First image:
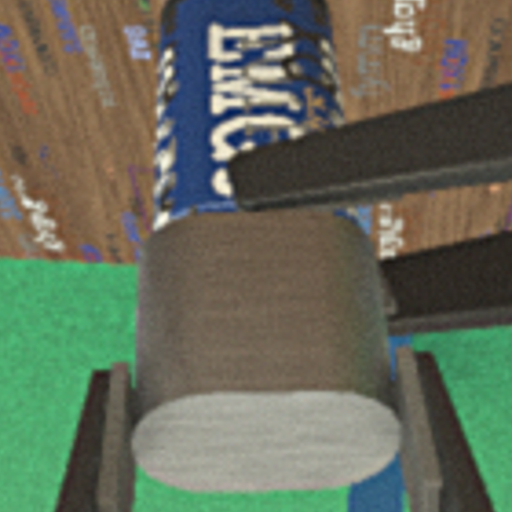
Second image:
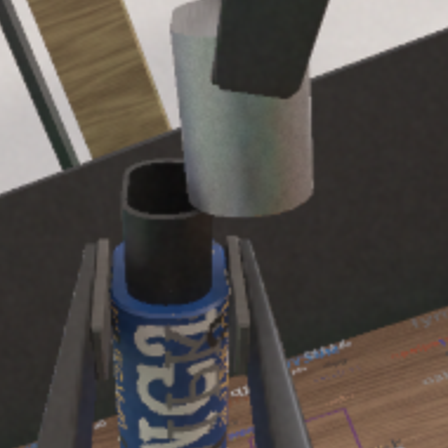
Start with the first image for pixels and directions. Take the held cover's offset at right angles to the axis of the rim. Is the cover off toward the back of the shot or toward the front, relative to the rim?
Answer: Toward the front
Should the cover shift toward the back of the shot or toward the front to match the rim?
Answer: Toward the back
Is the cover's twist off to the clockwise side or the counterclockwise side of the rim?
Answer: clockwise
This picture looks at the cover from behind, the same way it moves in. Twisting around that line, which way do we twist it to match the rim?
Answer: Counterclockwise.
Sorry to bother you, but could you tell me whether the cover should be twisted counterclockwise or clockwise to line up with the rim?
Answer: Counterclockwise
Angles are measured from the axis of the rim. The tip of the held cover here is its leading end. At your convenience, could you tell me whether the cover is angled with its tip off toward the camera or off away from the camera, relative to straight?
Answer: Toward
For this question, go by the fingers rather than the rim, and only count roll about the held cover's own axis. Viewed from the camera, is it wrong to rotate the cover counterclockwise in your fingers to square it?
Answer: No
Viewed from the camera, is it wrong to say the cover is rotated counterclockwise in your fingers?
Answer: Yes
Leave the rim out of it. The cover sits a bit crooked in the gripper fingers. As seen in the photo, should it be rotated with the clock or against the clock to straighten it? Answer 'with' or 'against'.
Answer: against
